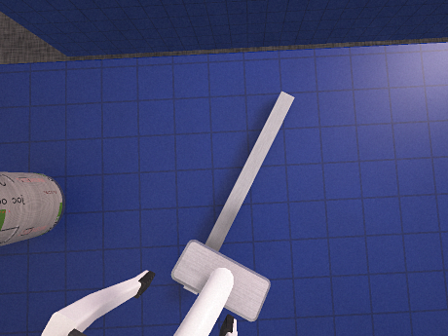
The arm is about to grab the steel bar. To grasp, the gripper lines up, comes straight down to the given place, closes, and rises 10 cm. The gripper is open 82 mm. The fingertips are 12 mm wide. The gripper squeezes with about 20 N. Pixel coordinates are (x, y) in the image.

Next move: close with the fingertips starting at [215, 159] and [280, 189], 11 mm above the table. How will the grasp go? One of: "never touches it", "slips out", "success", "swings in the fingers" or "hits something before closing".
success
